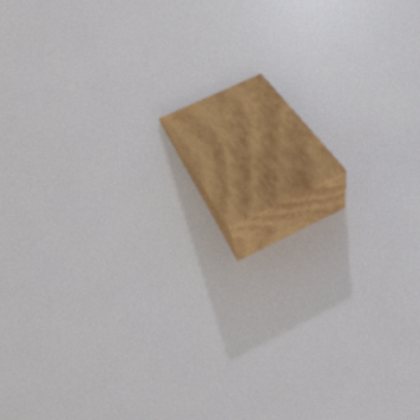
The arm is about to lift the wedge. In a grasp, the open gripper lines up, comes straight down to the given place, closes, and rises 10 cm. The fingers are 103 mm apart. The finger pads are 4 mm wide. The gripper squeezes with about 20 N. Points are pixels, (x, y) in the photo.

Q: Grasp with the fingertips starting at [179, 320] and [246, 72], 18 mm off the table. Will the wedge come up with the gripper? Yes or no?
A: No
